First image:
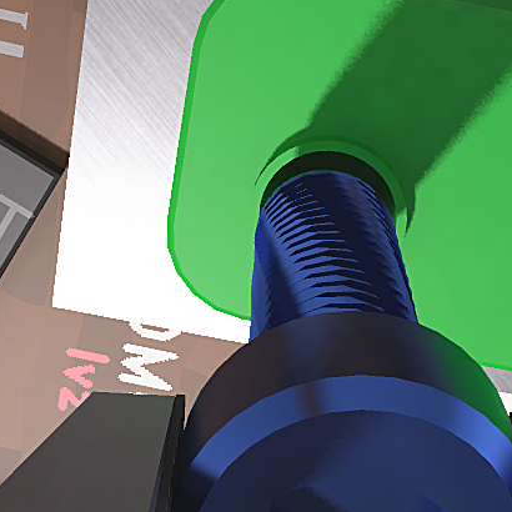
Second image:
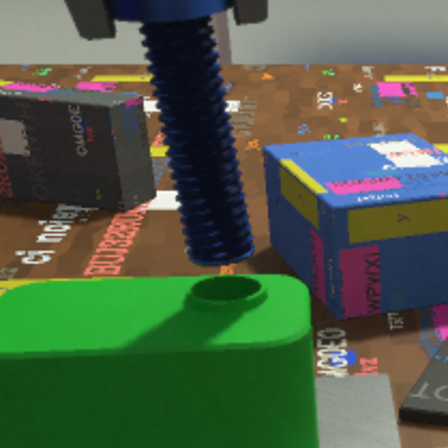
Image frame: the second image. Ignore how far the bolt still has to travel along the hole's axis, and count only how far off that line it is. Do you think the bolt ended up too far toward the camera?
Yes
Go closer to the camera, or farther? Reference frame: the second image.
Farther.
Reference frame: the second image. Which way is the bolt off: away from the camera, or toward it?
toward
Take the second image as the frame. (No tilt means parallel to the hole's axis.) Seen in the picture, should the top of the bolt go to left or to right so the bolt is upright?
right
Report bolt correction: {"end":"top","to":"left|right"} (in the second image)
{"end":"top","to":"right"}
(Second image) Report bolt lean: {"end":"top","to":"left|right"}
{"end":"top","to":"left"}
